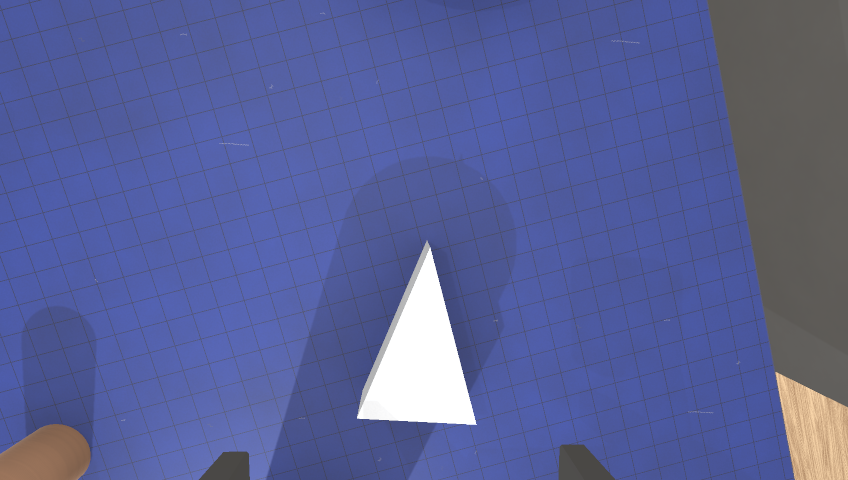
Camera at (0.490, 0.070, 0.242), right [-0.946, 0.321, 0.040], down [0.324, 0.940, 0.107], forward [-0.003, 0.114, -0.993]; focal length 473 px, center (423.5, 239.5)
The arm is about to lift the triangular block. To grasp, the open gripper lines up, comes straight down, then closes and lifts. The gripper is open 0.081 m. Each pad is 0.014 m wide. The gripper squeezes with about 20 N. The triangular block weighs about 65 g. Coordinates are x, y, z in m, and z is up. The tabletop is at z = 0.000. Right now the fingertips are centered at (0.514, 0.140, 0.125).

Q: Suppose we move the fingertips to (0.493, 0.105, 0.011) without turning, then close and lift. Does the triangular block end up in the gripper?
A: Yes

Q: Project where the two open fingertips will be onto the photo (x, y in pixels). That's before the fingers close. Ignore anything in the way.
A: (339, 258) and (503, 257)

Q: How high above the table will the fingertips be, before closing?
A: 0.011 m

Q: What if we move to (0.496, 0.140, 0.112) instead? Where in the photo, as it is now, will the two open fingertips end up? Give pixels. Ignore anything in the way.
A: (323, 425) and (602, 420)

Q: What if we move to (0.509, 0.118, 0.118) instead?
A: (244, 381) and (543, 377)

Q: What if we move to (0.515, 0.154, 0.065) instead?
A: (309, 414) and (516, 410)

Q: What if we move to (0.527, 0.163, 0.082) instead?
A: (277, 470) and (503, 465)
